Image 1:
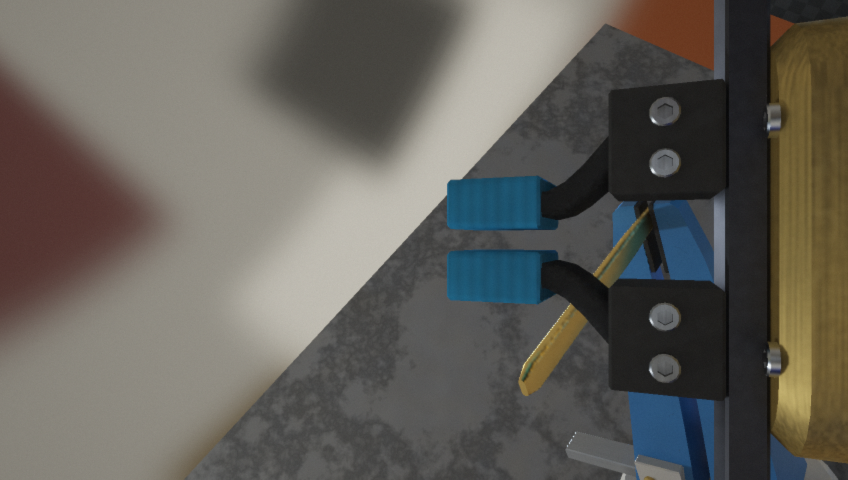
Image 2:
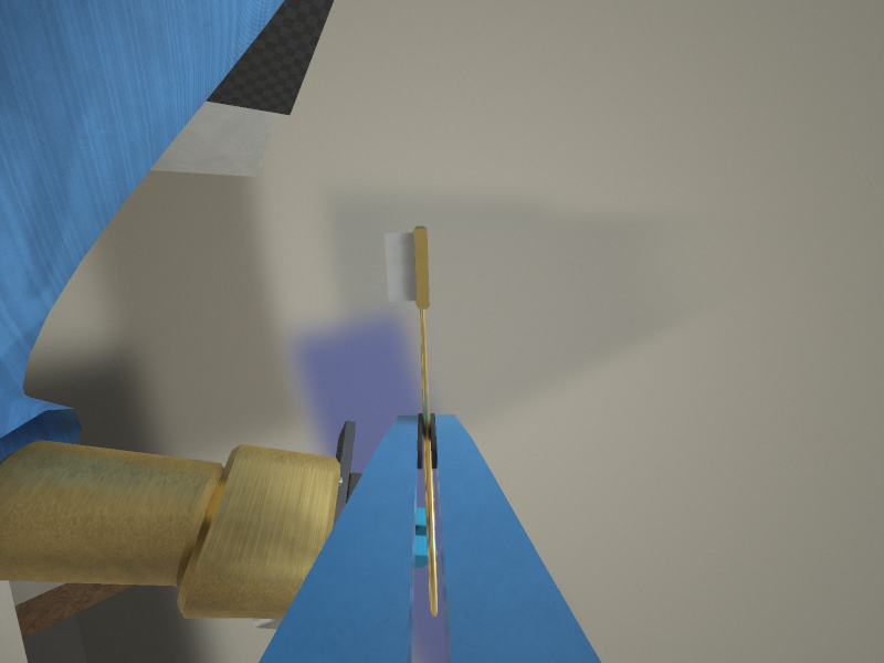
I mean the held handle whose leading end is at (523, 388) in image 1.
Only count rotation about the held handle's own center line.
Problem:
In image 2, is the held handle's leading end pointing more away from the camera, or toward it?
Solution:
Away
